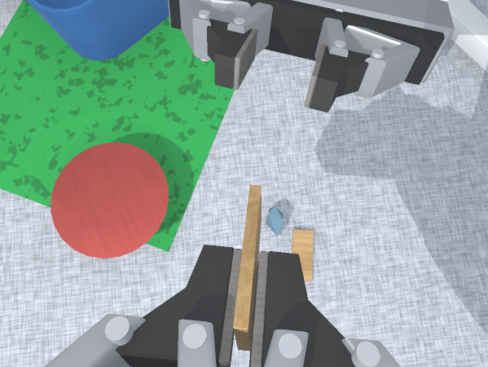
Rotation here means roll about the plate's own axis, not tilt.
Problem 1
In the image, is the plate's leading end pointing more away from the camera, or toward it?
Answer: away
